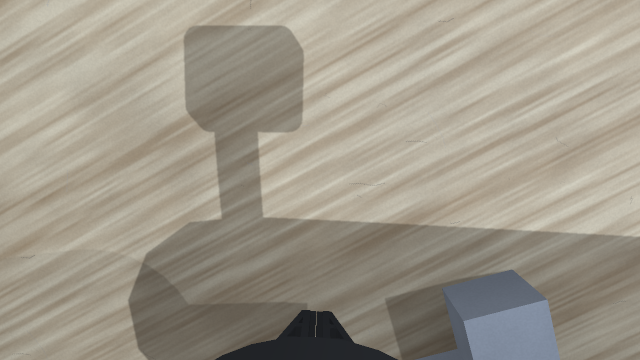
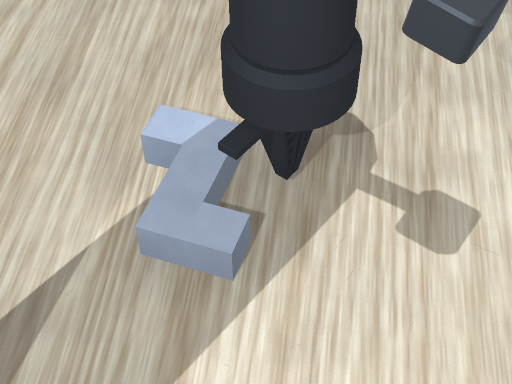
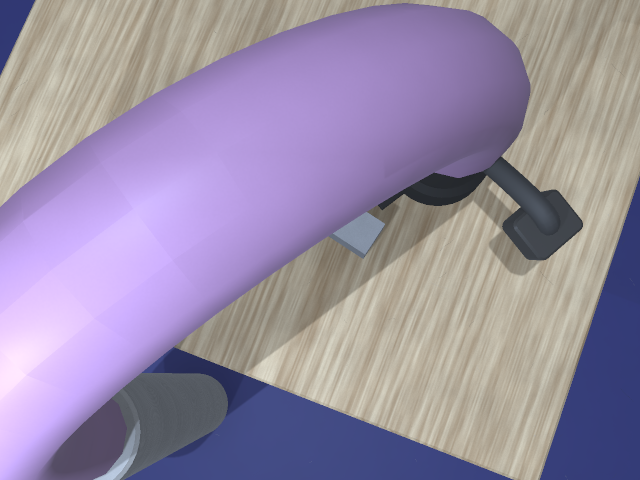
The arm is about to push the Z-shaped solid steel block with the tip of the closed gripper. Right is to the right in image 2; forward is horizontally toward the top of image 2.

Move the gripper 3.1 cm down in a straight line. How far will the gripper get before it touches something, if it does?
About 1.0 cm
